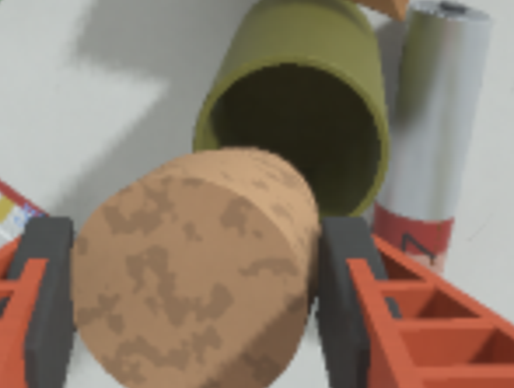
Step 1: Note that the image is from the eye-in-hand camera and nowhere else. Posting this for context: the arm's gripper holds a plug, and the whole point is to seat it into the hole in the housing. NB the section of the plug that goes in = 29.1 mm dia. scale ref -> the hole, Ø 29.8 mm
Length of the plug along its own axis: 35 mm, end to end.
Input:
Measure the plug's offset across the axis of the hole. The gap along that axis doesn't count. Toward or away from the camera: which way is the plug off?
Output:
Away from the camera
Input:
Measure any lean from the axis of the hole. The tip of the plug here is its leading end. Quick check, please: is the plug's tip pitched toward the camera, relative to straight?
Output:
No
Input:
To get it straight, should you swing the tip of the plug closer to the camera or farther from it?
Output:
closer
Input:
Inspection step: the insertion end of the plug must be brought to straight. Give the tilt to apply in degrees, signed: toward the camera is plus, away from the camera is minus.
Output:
3.2°
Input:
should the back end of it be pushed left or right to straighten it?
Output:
right
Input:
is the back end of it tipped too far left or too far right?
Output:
left
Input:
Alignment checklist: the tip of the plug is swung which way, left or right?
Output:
right
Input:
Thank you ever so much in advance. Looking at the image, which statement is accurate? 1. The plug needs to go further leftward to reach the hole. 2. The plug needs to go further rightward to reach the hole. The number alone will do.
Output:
2
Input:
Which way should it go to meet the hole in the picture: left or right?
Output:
Right
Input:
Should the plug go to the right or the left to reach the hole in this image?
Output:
The right
